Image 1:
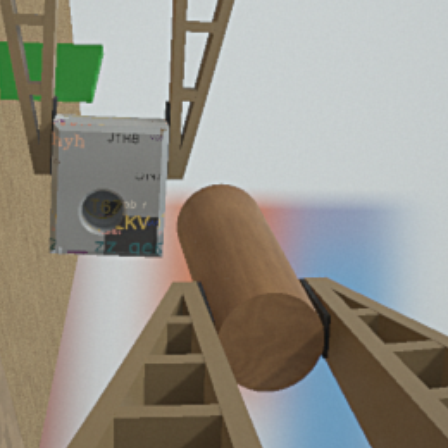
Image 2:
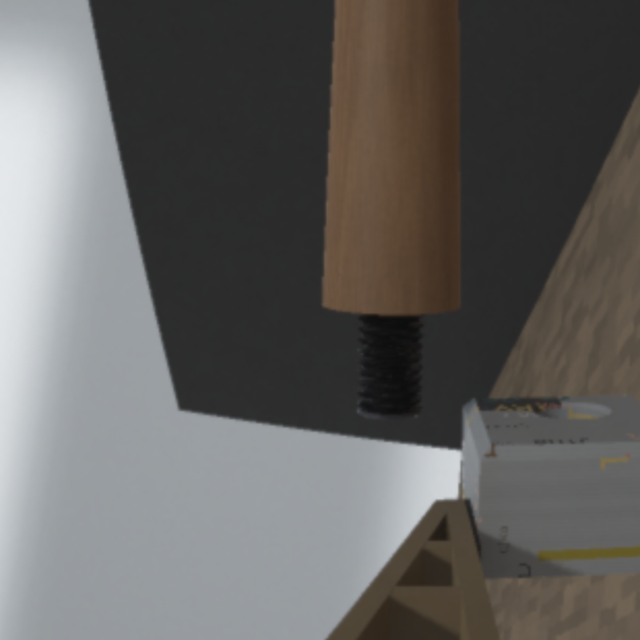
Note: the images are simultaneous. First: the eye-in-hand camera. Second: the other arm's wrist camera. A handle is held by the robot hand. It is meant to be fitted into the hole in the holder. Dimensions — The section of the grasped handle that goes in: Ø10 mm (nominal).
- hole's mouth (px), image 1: [102, 211]
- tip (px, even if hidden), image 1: [212, 210]
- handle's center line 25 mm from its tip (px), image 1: [223, 235]
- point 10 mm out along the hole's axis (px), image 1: [102, 221]
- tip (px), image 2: [389, 413]
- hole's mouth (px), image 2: [571, 410]
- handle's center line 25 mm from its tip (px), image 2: [392, 247]
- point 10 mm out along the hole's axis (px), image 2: [573, 346]
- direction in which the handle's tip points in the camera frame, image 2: [-0.02, 1.00, -0.01]
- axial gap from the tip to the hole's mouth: 0 mm
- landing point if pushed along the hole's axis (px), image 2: [389, 414]
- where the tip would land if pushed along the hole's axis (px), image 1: [212, 210]
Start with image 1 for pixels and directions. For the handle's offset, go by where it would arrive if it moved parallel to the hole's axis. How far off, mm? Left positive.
-28 mm
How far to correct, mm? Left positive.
28 mm
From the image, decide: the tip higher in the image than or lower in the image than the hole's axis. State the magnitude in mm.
0 mm
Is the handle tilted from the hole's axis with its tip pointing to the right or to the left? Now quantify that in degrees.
right, 1°
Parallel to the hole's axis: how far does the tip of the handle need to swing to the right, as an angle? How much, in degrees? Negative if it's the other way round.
-1
